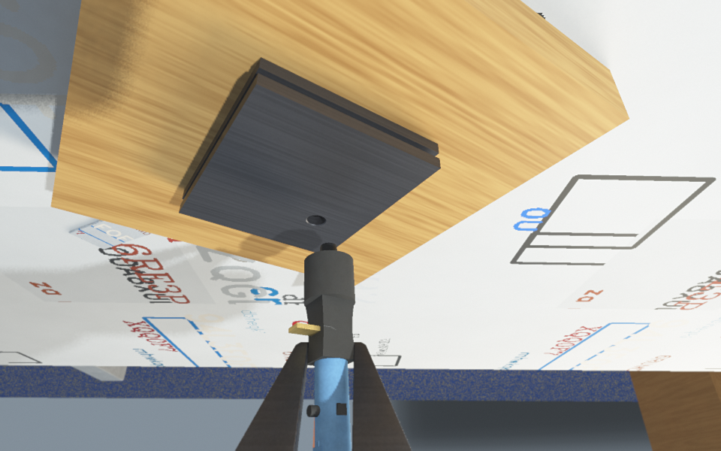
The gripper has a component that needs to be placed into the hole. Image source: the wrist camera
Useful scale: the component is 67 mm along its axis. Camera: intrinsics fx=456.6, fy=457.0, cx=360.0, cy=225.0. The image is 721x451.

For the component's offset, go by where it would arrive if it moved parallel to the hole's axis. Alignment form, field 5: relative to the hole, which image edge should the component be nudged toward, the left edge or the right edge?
Left edge
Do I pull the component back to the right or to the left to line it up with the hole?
left
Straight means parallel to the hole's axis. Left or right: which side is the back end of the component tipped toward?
Right
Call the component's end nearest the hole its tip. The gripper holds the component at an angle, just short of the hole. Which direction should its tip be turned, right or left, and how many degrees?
Right, 3 degrees
